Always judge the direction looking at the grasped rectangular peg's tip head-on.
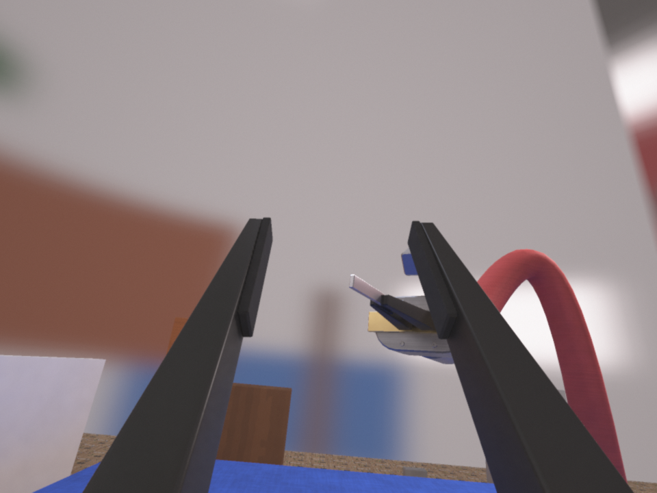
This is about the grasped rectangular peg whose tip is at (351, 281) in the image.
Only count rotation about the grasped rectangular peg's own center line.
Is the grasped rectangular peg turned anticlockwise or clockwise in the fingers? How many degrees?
clockwise, 3°
